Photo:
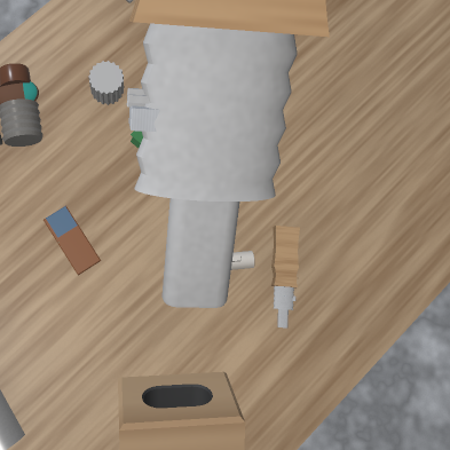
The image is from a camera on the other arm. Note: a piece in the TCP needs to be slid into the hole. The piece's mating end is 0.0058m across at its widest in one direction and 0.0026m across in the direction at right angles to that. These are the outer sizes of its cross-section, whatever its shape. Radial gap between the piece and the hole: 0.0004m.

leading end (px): (194, 300)
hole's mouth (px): (177, 395)
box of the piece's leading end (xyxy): [161, 293, 226, 308]
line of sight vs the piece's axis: 61.0°
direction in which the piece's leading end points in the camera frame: [-0.07, 0.94, 0.33]

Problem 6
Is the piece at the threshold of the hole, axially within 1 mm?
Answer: no
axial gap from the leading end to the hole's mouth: 10.8 mm
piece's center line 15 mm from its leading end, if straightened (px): (196, 130)
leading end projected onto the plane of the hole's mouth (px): (192, 407)

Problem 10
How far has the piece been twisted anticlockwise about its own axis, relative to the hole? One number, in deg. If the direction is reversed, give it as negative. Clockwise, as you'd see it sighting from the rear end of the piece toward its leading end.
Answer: +0.4

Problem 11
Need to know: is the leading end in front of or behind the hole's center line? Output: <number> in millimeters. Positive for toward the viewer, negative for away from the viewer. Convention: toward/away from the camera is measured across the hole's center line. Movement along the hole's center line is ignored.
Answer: +1.8

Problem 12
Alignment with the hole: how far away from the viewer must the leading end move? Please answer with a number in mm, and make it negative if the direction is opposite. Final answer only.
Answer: +1.8

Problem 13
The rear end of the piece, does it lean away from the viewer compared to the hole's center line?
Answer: no

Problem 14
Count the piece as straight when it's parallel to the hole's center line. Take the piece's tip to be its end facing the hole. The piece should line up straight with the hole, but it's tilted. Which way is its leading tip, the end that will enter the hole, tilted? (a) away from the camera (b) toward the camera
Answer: a

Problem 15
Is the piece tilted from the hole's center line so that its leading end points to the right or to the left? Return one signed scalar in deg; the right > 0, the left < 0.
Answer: -4.6

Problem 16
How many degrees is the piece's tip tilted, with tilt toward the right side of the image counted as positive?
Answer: -4.6°
